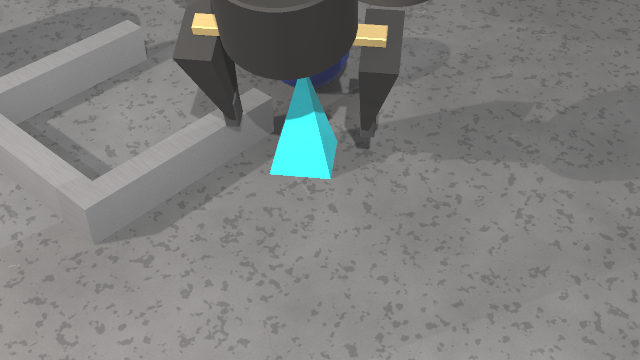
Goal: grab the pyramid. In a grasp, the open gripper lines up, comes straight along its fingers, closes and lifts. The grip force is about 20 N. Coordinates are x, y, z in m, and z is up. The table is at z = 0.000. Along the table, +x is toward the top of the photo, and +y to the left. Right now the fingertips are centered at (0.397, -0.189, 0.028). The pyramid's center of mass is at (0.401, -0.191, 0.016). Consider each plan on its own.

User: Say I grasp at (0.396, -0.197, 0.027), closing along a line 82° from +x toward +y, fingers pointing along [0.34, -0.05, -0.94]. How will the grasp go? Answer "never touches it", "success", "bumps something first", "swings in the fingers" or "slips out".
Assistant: success

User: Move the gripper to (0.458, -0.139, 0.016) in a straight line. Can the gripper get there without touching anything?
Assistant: No

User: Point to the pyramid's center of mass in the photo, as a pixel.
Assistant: (303, 135)

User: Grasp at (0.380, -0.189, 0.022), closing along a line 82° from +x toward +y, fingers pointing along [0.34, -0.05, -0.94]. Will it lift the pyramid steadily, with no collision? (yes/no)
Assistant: no

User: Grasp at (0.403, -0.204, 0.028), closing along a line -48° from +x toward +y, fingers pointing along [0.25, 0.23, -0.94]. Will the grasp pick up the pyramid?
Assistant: No.

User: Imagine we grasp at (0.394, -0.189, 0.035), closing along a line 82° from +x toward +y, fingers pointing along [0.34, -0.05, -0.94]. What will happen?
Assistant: It's held firmly, and lifts cleanly.
